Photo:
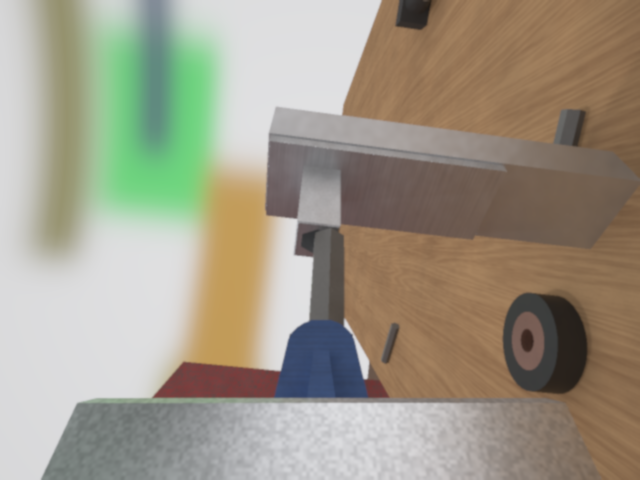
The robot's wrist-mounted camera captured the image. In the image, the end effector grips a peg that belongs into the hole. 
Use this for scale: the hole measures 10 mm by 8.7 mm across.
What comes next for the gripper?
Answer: Swing the peg's rear end 3 deg to the near side, pivoting on its leading end. Shift the peg 4 mm left and 1 mm to the far side. Then push it straight in.
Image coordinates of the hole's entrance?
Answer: (316, 241)
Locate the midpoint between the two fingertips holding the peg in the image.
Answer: (321, 348)
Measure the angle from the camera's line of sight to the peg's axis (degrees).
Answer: 45 deg
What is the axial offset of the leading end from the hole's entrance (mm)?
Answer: 0 mm
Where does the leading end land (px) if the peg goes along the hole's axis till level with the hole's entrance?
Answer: (328, 238)
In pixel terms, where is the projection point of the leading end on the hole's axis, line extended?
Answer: (316, 242)
